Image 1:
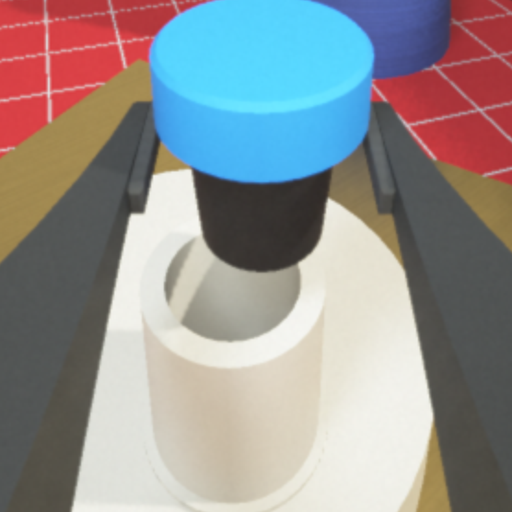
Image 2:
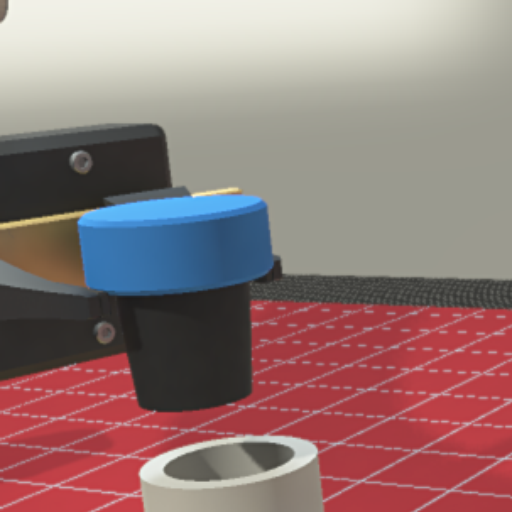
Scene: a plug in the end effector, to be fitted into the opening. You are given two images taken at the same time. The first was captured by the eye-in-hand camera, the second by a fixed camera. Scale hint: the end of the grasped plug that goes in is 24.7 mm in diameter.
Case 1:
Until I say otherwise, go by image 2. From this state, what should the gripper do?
Move the plug 4.9 mm to the right and 2.3 mm away from the viewer. Then guide it straight in.
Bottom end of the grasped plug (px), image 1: (261, 221)
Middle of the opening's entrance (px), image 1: (233, 278)
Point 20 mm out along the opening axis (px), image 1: (231, 194)
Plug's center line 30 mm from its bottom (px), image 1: (261, 77)
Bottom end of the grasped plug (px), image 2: (195, 396)
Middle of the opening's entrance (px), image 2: (229, 460)
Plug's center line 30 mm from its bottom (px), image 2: (177, 242)
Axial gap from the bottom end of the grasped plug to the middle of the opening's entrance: 14.2 mm
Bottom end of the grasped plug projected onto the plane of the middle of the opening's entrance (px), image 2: (204, 467)
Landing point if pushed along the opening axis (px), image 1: (261, 280)
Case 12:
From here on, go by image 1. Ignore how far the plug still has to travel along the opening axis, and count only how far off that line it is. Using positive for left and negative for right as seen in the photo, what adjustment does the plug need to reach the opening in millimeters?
+5.4 mm
